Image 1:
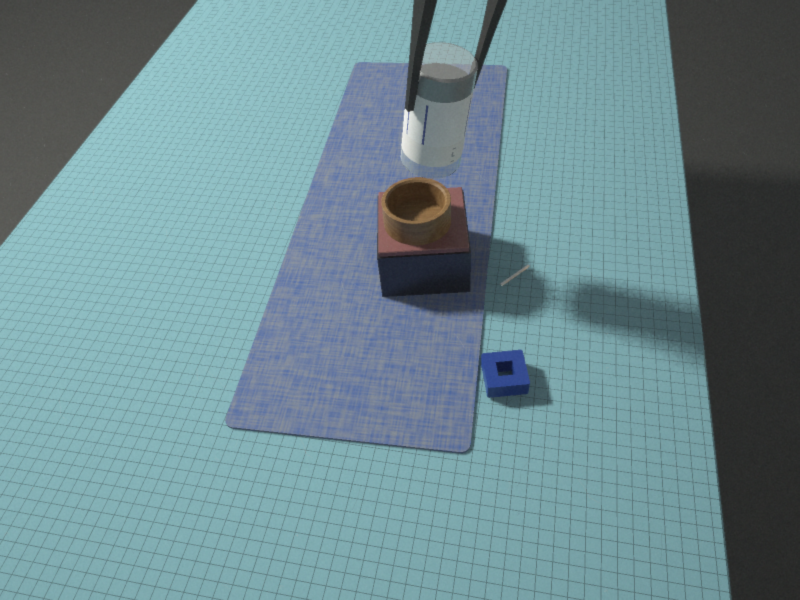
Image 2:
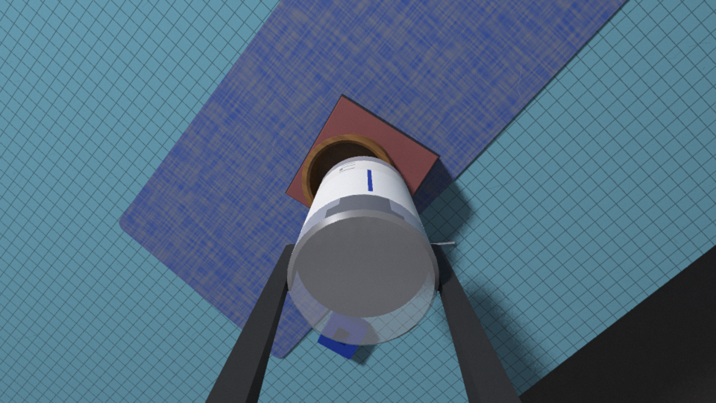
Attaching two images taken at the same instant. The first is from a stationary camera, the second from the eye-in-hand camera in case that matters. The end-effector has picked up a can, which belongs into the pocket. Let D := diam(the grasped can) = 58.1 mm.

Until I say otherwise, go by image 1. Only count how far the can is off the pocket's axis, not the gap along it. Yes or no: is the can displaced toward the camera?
No
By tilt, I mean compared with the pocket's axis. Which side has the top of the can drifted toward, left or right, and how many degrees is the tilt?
Right, 8°
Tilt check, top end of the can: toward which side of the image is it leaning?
Right
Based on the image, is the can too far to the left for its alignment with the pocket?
No
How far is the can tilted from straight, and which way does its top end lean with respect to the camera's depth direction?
3 degrees, top end toward the camera
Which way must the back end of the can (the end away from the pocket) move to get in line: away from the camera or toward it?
Away from the camera
